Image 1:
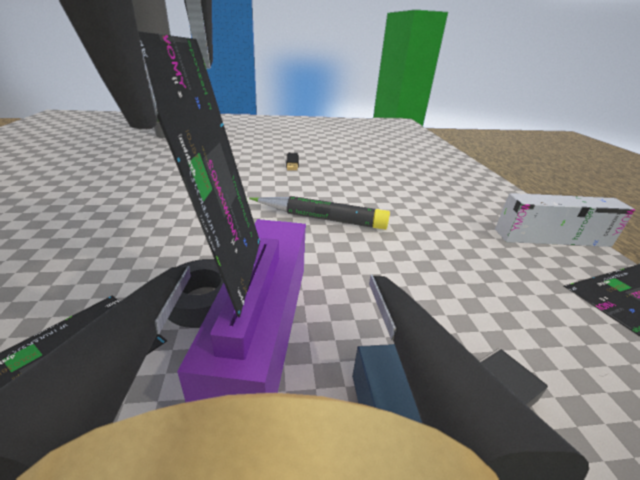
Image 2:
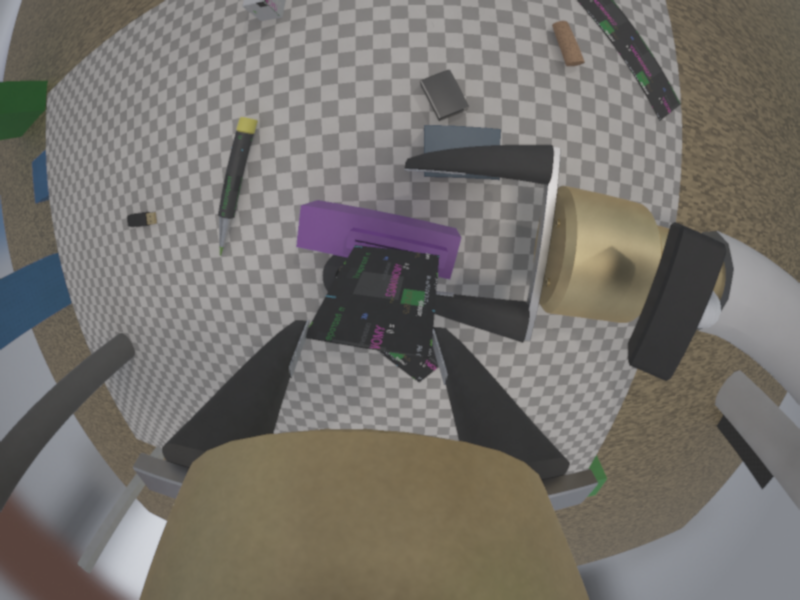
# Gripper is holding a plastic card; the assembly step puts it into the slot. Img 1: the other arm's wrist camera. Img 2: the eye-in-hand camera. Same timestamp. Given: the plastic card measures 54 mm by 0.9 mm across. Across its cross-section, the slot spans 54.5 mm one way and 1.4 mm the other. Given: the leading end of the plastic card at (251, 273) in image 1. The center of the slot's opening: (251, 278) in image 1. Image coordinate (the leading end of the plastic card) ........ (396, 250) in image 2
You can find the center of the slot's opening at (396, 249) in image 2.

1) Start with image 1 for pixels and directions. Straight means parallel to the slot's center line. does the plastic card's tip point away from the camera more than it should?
no
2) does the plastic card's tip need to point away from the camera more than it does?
yes
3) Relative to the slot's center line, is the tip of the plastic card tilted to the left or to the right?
Right
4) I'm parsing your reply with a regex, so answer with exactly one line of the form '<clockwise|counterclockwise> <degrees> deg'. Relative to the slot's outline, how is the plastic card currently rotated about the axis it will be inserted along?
counterclockwise 7 deg
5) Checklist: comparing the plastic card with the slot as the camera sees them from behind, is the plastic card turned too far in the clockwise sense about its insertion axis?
No
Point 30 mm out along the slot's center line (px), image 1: (246, 215)
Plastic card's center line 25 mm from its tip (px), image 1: (232, 220)
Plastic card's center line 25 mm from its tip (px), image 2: (389, 270)
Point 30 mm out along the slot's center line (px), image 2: (392, 262)
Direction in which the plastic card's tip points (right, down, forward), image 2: [0.14, -0.59, 0.79]
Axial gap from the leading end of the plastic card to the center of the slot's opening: 2.5 mm
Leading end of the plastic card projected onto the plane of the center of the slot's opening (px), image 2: (396, 249)
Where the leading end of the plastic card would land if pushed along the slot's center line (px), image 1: (251, 278)
